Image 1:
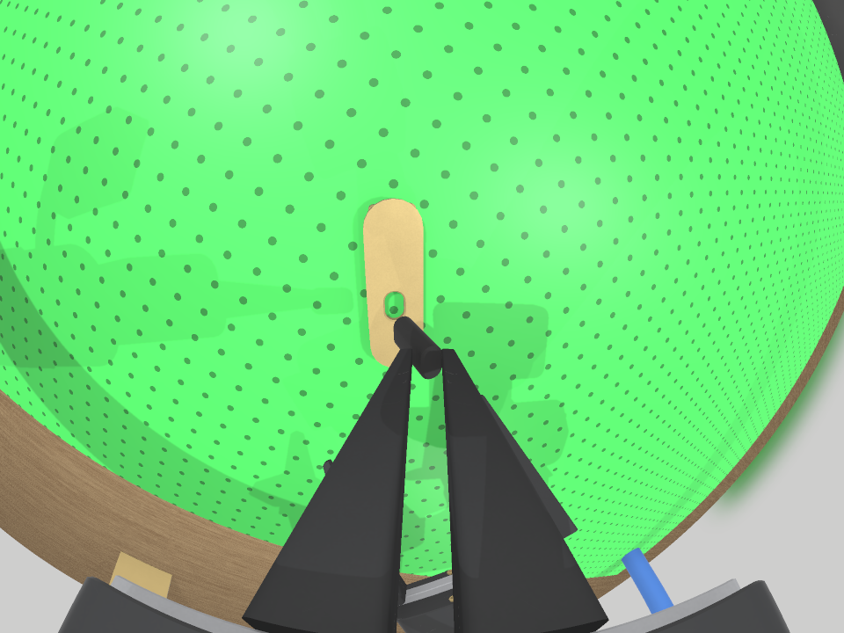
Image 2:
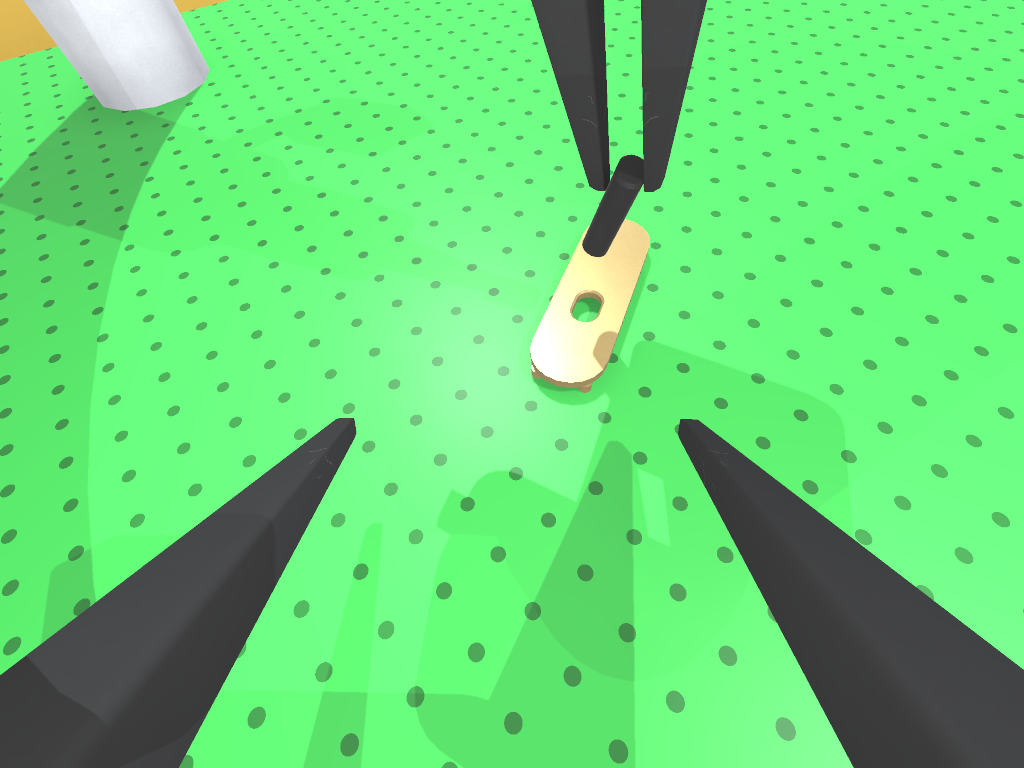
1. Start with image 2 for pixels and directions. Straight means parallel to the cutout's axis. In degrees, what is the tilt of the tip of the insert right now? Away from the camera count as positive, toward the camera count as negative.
+4.3°
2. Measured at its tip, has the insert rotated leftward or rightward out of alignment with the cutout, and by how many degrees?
Leftward, 14.6°
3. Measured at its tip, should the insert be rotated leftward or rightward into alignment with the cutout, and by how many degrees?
Rightward, 14.6°
